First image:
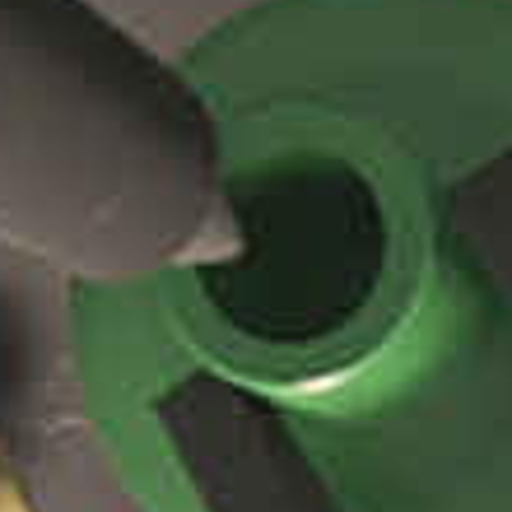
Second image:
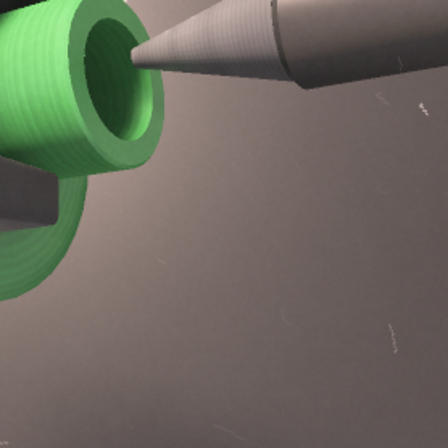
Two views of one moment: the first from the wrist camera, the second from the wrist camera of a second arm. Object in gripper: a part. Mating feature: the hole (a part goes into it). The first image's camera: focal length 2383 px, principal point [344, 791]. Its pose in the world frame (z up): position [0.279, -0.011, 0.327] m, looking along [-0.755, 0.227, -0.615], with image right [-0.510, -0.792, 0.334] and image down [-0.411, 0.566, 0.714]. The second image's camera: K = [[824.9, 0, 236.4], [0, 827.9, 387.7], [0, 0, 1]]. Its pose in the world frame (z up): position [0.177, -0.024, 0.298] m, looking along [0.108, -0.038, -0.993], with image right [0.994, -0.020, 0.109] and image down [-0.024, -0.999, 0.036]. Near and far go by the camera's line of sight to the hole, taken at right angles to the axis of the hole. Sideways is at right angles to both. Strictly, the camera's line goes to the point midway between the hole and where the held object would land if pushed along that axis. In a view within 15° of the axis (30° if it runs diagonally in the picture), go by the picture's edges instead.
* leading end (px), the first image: [227, 241]
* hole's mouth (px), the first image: [289, 244]
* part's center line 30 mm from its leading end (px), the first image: [51, 128]
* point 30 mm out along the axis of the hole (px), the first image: [148, 154]
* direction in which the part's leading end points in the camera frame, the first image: [0.28, -0.01, 0.96]
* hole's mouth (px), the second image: [120, 80]
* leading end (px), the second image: [136, 58]
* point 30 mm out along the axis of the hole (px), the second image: [368, 28]
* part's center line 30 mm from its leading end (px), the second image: [385, 7]
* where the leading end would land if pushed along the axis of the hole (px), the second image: [132, 59]
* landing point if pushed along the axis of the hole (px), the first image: [229, 243]
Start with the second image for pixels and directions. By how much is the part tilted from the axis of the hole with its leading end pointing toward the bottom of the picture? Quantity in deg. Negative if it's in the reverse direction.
-0.7
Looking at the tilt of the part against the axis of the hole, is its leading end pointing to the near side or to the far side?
near side
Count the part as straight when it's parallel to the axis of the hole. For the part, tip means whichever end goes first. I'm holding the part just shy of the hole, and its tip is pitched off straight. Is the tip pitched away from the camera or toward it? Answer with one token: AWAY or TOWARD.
TOWARD
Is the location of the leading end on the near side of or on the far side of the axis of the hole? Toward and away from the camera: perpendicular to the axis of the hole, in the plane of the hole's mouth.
far side
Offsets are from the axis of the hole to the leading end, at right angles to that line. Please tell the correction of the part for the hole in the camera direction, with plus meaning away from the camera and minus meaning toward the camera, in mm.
-3.7 mm
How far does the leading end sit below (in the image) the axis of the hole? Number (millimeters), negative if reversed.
-2.0
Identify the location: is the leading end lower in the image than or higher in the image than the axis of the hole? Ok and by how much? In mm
higher, 2.0 mm
